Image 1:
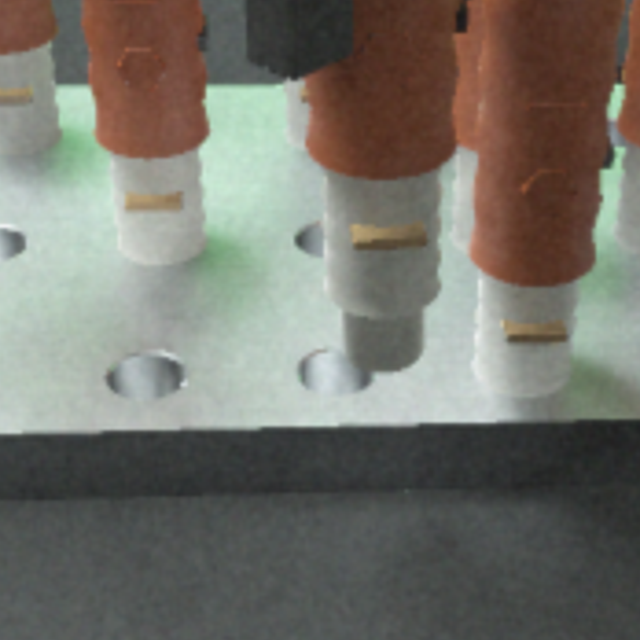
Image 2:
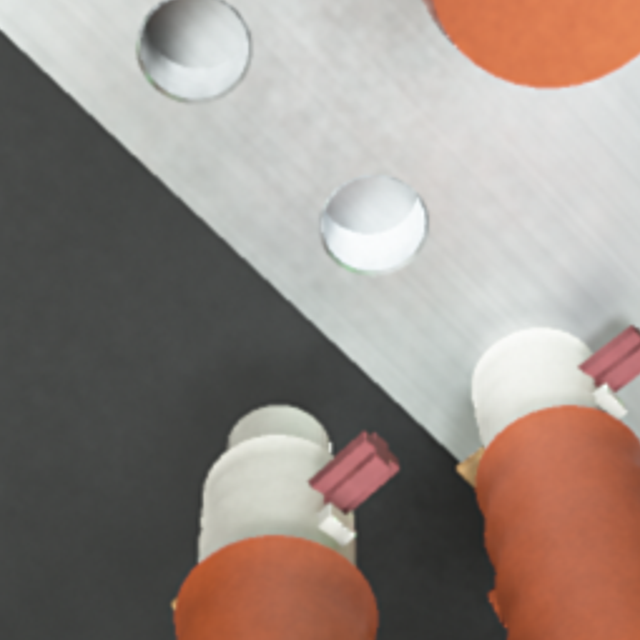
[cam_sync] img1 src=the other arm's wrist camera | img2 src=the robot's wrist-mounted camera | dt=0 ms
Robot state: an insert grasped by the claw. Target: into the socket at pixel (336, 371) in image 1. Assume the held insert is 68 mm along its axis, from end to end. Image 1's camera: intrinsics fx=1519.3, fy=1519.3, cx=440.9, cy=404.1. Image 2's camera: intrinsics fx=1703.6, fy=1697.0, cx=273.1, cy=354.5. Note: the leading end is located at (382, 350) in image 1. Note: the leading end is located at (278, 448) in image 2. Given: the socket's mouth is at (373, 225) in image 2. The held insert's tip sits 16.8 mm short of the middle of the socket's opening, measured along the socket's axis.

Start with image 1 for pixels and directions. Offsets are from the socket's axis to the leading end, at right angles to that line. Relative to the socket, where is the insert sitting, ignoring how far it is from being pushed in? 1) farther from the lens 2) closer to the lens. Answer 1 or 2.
2
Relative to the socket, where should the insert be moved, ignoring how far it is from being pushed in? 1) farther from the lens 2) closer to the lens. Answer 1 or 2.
1
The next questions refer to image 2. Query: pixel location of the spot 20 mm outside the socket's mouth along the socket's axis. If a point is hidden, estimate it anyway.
(384, 313)
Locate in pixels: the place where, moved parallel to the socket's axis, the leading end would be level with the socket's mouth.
(278, 366)
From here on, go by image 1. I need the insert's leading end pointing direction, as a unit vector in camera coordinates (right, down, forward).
[-0.02, 0.79, 0.61]
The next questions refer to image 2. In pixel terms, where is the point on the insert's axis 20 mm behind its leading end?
(276, 562)
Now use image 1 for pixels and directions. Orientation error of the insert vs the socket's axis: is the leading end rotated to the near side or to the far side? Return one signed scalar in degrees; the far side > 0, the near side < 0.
0
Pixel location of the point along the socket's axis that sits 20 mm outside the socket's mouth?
(336, 248)
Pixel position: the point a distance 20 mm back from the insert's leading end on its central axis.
(382, 208)
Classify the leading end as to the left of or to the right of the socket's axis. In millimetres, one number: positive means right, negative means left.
6.0
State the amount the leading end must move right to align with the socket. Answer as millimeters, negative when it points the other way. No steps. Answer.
-6.0
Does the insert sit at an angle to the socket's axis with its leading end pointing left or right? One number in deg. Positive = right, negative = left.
1
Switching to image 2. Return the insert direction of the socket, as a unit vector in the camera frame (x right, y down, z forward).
[0.00, -0.47, 0.88]
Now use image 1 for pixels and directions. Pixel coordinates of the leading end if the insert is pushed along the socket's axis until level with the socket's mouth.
(381, 455)
